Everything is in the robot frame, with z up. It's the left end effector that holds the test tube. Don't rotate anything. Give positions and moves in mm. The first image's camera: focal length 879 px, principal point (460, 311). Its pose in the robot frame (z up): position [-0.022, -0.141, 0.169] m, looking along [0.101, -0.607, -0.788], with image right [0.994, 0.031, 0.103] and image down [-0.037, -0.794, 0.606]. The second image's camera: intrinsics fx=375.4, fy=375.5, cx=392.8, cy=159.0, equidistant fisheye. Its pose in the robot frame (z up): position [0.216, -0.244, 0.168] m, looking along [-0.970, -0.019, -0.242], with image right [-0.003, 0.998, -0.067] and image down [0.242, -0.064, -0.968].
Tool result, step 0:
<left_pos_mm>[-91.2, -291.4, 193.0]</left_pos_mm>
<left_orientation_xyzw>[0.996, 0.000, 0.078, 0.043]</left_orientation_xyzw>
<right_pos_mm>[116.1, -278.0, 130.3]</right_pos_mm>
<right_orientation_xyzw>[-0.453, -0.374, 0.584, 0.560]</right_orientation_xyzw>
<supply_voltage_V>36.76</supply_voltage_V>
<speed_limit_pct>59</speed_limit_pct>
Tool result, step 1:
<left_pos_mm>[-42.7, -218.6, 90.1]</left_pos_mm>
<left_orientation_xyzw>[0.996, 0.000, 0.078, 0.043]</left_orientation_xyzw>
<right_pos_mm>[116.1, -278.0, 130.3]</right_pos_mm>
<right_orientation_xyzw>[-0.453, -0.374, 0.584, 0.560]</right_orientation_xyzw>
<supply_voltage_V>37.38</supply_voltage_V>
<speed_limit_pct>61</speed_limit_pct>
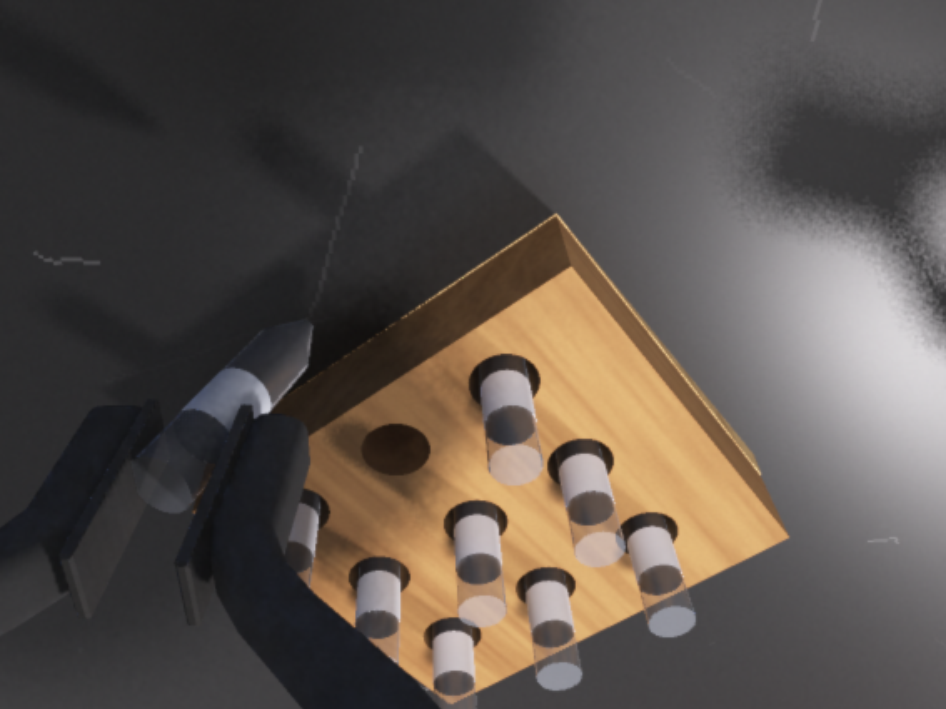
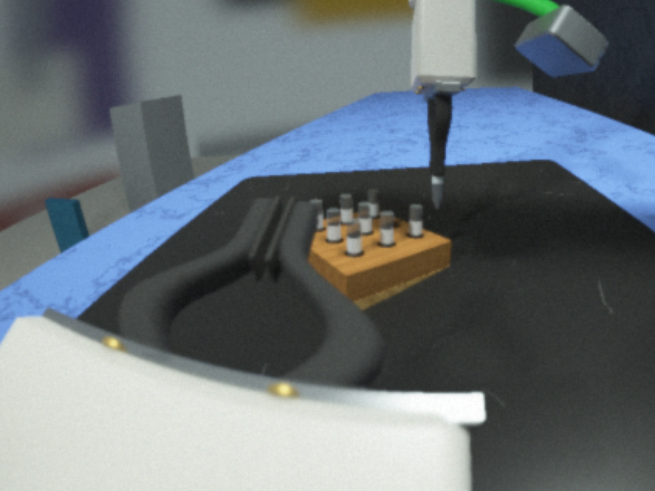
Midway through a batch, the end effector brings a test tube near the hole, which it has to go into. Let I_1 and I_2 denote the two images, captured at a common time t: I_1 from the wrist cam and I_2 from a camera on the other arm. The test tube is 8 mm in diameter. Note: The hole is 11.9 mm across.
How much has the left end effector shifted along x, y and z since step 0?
[48.5, 72.8, -102.9]
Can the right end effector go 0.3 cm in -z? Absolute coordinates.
[116.1, -278.0, 127.3]
